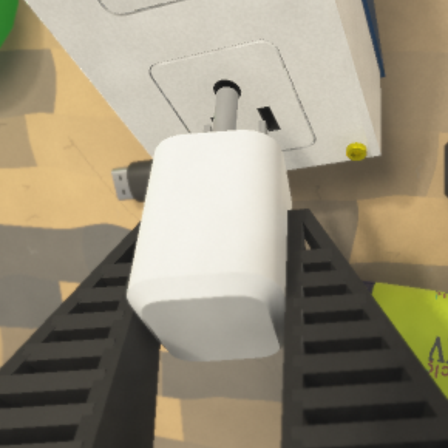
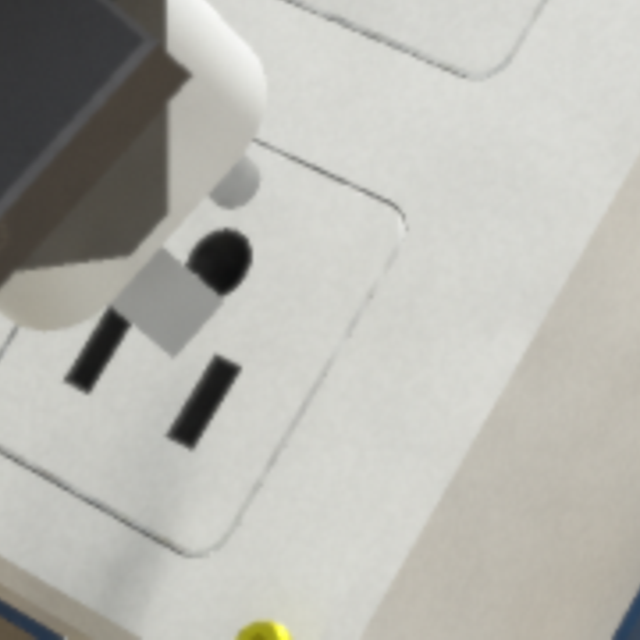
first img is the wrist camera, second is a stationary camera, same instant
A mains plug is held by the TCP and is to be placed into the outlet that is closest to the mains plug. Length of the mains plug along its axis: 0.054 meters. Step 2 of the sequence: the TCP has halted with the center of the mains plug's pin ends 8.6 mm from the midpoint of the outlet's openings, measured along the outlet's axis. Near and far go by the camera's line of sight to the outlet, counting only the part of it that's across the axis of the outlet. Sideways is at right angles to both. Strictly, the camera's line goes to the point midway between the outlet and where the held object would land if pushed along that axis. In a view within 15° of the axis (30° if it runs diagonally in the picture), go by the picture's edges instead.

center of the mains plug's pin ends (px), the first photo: x=233, y=114
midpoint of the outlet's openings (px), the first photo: x=237, y=108
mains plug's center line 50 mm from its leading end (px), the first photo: x=217, y=311
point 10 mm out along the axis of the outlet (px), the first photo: x=231, y=138
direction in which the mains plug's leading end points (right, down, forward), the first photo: [-0.05, -0.81, 0.59]
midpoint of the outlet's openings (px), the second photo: x=182, y=322
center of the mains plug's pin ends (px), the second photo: x=190, y=237
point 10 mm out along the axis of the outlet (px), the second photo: x=124, y=275
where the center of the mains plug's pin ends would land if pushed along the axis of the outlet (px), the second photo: x=238, y=278
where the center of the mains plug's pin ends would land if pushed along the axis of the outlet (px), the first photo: x=238, y=89
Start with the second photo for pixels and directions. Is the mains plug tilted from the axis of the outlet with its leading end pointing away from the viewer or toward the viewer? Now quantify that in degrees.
away, 6°
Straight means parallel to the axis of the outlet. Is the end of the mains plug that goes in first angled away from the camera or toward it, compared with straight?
away
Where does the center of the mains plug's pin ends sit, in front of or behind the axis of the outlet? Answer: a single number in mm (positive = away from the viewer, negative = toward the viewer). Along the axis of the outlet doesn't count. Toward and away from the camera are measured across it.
-1.7
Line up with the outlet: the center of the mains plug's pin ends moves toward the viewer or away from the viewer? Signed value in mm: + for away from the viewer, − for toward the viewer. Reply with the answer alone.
+1.7
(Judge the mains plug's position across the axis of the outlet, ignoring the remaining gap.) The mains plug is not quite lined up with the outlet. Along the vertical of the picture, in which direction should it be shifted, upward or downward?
Downward
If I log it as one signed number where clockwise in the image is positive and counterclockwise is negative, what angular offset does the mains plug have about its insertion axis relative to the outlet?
13°
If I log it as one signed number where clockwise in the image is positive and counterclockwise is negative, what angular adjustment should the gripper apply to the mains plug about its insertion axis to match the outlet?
-13°
